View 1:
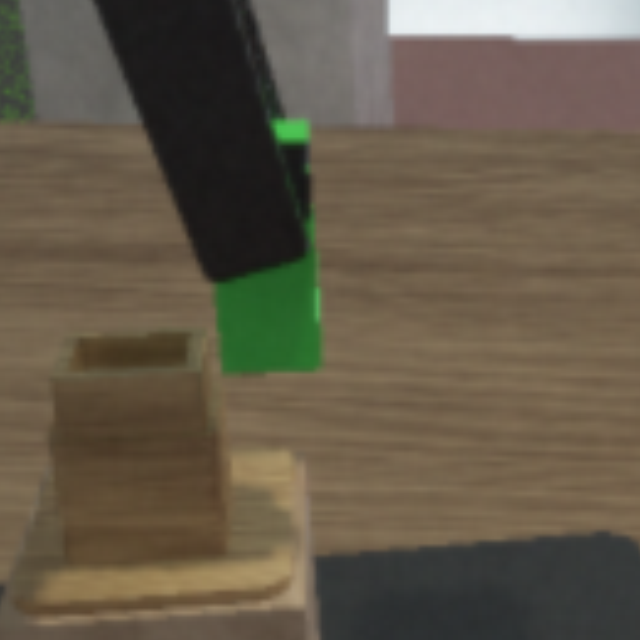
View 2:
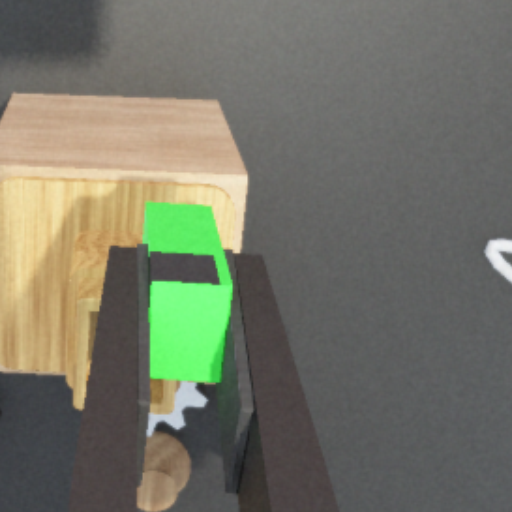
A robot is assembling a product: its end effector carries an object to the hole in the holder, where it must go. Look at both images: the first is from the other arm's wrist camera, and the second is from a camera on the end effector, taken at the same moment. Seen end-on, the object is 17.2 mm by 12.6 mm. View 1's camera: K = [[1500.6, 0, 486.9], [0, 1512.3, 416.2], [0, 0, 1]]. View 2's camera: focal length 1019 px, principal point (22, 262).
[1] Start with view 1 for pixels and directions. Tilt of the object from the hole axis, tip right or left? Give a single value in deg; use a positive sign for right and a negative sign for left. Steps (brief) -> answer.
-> Tip at (273, 359)
10 mm back along its center line: (269, 306)
If it were straight, that would be at (269, 306)
The difference has a component of 0.0 px left
At about 5.79 px/mm, that's 0.0 / 5.79 = 0.0 mm
Its tail end leans asin(0.0 / 10) = 0° that way
=> 0
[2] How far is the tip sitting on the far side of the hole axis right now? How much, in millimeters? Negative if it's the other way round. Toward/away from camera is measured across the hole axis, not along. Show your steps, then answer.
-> View 1: tip at (273, 359), hole at (130, 350)
View 2: tip at (174, 244), hole at (126, 358)
Let g be the gap along the axis, d the offset away from view 1's camera, and s the offset to the right in view 1
s ≈ 24.8 mm
In view 1 it looks -4.2 mm out along the axis: 0.93 g + 0.37 d - 0.02 s = -4.2
In view 2 it looks 9.8 mm across the axis (right is positive): -1.0 d - 0.03 s = 9.8
Solving: g = 0.2 mm, d = -10.5 mm
=> -10.5
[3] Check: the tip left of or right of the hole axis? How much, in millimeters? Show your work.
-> Tip at (273, 359), hole at (130, 350)
Gap along the axis ≈ 0.2 mm
Pushed straight in, it lands at (273, 360)
Its miss has a component of 140.8 px right
Scale that way ≈ 5.69 px/mm
Offset = 140.8 / 5.69 = 24.7 mm
=> Right, 24.7 mm
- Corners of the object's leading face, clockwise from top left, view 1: (228, 349), (320, 344), (319, 370), (224, 375)
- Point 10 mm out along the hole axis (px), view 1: (124, 298)
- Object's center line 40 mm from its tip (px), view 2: (187, 331)
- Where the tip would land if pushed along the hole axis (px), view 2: (174, 244)
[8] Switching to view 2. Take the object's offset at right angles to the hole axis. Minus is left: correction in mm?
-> -11.2 mm
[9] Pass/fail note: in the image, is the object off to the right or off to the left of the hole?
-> Off to the right
